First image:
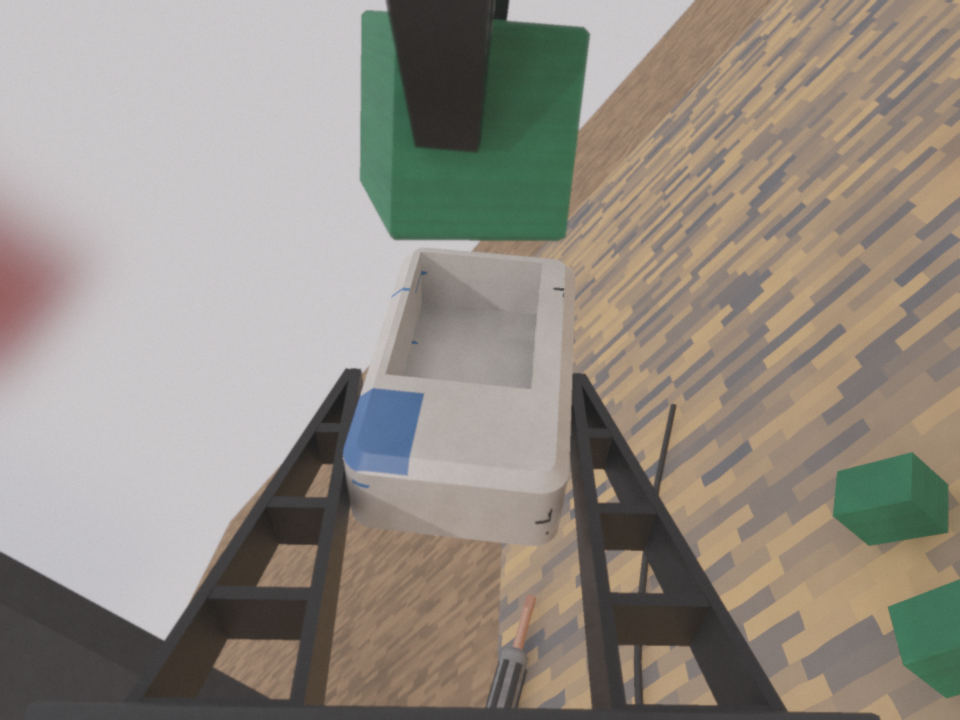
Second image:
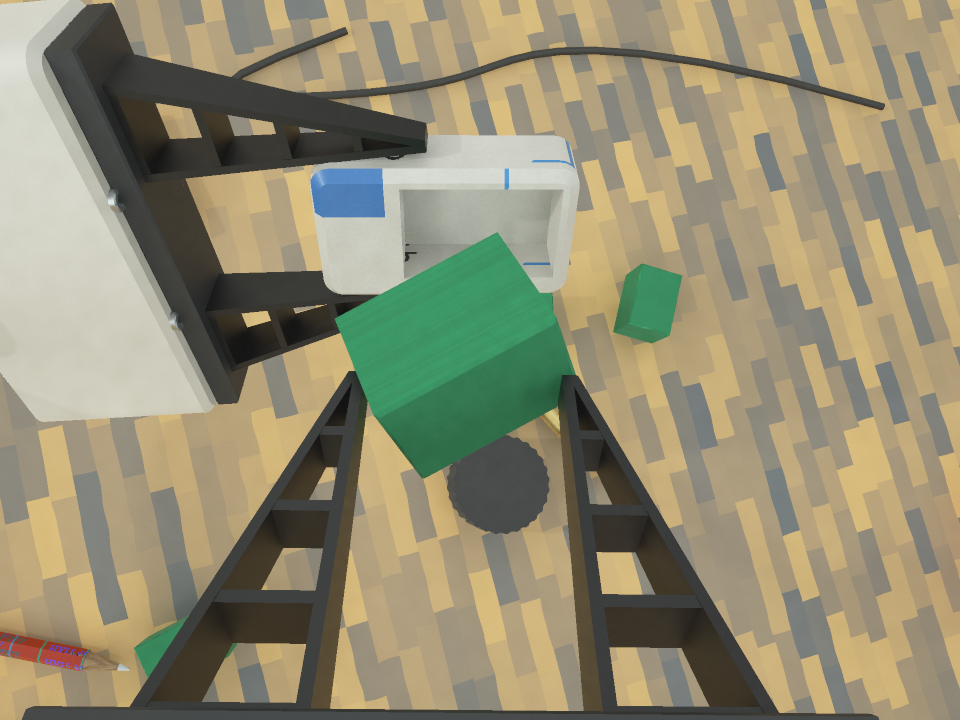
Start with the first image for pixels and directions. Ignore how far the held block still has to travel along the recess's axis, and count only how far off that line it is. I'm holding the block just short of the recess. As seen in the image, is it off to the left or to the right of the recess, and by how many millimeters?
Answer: To the left, 3.4 mm

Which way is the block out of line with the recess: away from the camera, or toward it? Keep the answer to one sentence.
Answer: It is out of line toward the camera.

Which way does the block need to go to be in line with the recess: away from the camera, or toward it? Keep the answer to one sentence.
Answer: It needs to go away from the camera.

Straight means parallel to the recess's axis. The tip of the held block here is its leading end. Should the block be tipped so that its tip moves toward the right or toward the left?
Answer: Its tip should move toward the right.

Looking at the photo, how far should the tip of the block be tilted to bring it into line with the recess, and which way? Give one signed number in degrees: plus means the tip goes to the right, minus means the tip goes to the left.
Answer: 2.5°

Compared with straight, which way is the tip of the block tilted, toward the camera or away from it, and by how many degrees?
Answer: Toward the camera, 19.5°

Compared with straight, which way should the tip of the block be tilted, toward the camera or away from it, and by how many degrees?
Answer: Away from the camera, 19.5°

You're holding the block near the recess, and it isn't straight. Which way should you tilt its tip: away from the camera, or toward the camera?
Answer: away
